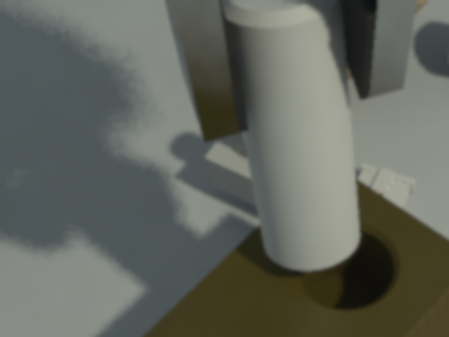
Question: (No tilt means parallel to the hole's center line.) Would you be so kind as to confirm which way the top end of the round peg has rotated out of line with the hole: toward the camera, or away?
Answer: Away
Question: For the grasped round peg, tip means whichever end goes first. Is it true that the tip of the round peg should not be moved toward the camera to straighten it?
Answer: Yes
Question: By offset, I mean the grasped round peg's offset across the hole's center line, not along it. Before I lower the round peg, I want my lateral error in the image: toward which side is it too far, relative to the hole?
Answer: The left.
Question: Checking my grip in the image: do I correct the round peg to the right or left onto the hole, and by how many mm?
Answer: Right, 8.2 mm
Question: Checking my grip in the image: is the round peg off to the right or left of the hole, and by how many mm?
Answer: Left, 8.2 mm
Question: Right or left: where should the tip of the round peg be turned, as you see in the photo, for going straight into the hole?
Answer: left
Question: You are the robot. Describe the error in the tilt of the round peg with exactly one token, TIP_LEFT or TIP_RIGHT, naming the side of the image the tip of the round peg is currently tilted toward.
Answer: TIP_RIGHT
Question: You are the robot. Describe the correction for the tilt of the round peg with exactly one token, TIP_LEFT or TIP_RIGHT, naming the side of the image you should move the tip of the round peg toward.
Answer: TIP_LEFT
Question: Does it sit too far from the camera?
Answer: Yes.
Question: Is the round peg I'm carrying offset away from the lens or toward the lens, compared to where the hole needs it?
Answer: It's offset away from the lens.
